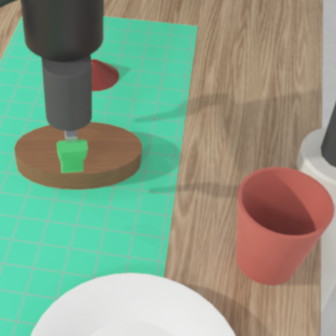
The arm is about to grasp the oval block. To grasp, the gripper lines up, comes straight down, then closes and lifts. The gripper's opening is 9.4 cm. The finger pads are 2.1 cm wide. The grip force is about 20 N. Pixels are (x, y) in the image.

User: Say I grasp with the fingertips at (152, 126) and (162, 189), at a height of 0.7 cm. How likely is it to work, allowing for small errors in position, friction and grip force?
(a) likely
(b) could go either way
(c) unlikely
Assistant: c
